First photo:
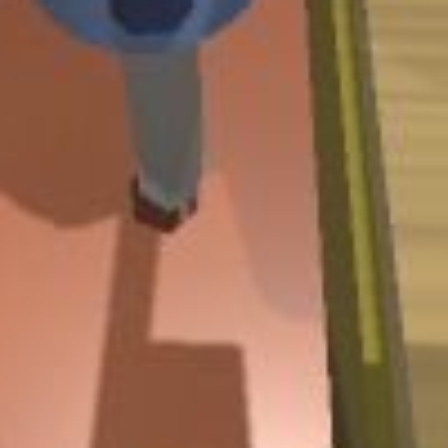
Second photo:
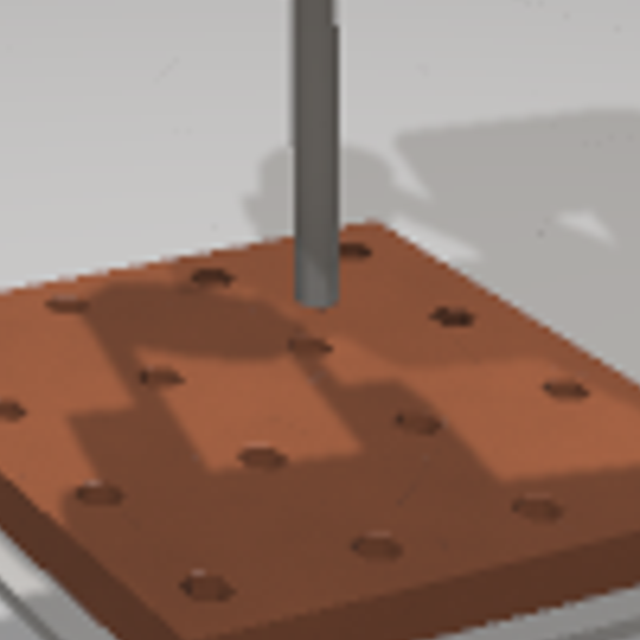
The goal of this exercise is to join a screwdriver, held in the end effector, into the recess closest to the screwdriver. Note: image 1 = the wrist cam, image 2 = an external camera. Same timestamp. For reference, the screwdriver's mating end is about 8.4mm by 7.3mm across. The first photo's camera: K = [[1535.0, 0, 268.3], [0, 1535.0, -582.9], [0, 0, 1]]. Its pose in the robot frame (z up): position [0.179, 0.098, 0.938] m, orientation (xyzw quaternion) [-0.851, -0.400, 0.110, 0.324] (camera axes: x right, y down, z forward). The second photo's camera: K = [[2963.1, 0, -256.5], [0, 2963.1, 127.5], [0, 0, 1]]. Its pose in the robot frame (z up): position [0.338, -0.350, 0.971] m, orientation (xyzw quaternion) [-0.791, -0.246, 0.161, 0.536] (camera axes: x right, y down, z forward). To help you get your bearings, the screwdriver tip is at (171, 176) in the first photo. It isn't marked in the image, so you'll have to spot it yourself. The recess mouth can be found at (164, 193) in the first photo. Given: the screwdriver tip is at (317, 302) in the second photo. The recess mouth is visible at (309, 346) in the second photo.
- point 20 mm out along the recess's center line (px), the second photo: (318, 250)

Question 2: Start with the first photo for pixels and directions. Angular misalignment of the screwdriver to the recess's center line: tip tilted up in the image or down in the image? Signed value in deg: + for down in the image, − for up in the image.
5

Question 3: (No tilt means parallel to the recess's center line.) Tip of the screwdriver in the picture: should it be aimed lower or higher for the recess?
higher
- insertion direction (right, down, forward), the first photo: [-0.07, 0.64, 0.77]
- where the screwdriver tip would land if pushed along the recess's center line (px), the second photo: (313, 346)

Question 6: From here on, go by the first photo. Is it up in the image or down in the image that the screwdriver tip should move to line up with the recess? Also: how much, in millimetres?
0 mm
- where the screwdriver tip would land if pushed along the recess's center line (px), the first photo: (169, 195)
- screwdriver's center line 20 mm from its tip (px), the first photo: (165, 114)
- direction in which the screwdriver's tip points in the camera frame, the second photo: [0.07, 0.95, 0.31]

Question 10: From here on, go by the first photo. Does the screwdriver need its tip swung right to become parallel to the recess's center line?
no
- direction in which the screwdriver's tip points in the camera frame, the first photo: [-0.01, 0.71, 0.71]

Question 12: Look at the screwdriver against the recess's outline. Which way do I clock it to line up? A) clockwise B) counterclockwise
B
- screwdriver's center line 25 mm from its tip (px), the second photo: (316, 177)
